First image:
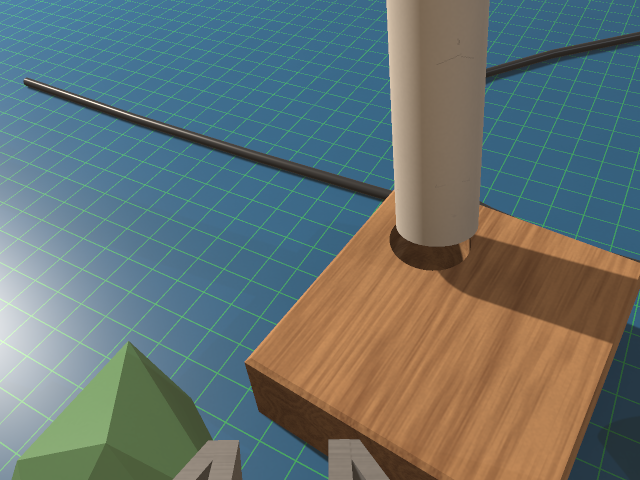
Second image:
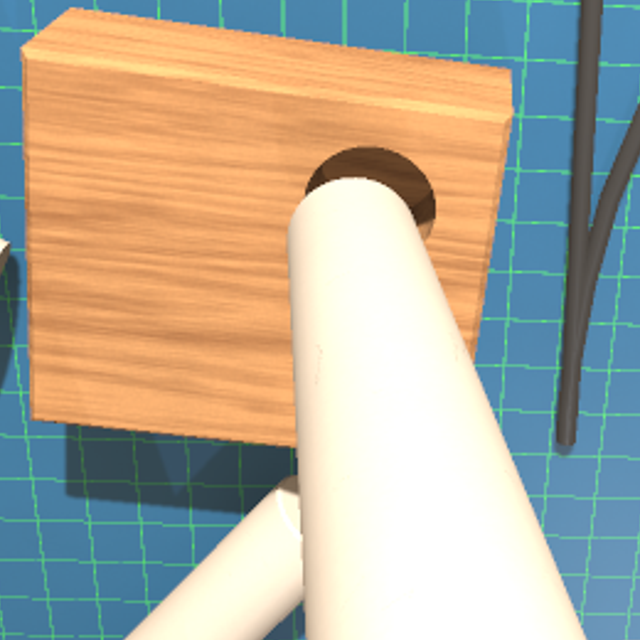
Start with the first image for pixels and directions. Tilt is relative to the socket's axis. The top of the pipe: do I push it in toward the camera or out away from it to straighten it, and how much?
In toward the camera, 11.8 degrees

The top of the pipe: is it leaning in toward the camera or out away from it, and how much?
Out away from the camera, 11.8 degrees

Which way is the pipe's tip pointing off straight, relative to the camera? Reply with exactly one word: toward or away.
toward

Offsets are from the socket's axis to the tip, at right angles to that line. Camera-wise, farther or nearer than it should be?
Nearer

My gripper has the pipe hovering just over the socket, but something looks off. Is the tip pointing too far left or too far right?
Too far right.

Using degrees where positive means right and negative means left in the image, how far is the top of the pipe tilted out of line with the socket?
-5.6°

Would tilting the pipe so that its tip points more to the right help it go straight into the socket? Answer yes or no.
no

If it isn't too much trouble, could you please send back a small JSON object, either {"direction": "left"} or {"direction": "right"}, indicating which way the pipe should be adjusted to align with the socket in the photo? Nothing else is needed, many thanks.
{"direction": "left"}

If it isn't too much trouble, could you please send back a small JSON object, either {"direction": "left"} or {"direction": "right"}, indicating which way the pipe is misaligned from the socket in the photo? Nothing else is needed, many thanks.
{"direction": "right"}

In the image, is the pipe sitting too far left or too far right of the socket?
Right
